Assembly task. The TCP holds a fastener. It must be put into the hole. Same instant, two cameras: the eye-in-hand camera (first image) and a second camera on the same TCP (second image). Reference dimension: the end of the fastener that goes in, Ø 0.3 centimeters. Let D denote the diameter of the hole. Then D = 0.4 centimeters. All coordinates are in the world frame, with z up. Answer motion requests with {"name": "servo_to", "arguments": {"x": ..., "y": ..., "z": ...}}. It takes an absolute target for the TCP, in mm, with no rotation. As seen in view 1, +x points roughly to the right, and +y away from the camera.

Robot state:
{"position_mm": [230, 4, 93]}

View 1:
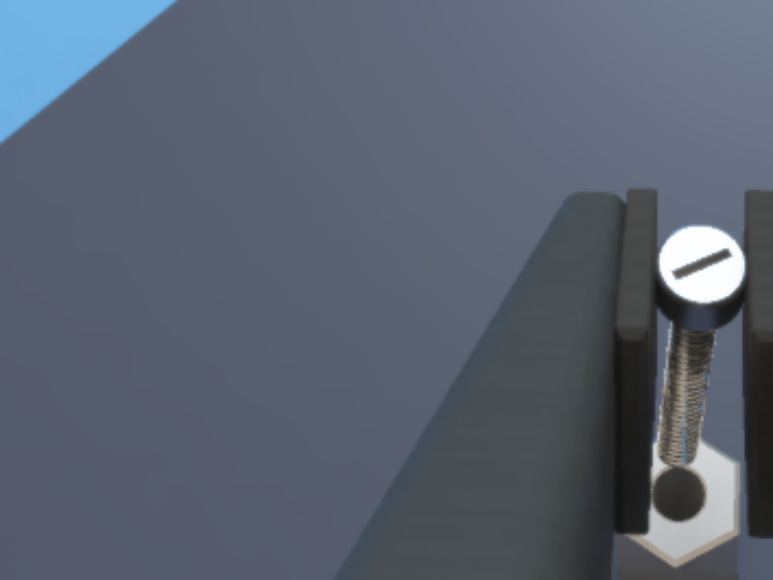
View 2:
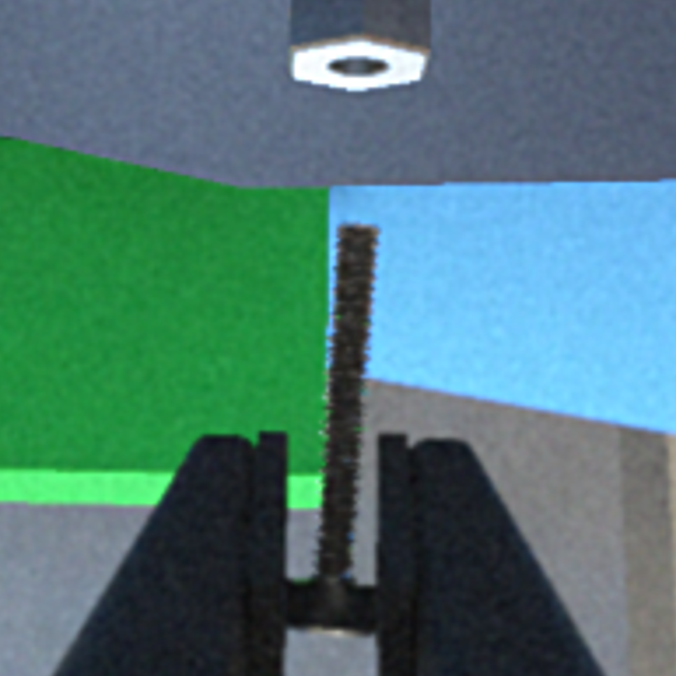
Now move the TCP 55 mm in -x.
{"name": "servo_to", "arguments": {"x": 175, "y": 4, "z": 93}}

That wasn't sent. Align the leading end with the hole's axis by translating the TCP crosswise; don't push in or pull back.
{"name": "servo_to", "arguments": {"x": 230, "y": 5, "z": 93}}
